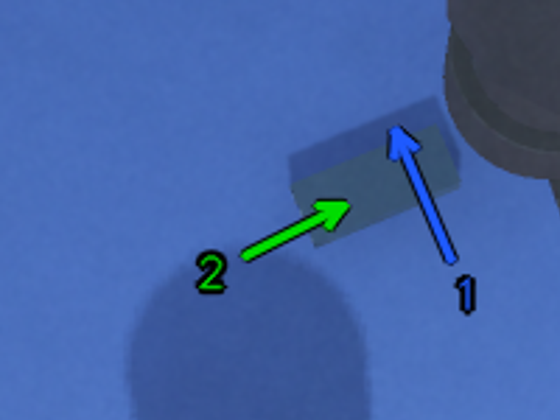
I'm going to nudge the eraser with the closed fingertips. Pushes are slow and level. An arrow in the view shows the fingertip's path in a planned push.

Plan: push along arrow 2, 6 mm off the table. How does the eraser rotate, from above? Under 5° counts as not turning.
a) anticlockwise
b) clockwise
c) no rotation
c
